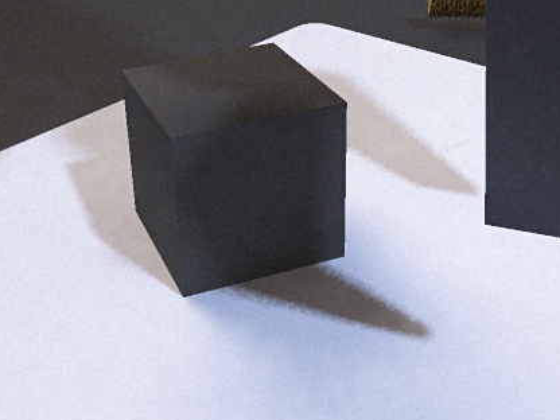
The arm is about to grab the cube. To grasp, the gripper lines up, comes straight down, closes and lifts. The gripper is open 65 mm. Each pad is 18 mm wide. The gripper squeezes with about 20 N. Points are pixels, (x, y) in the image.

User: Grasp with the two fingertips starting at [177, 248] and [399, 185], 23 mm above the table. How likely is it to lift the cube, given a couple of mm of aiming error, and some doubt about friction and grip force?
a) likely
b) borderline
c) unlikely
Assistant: b
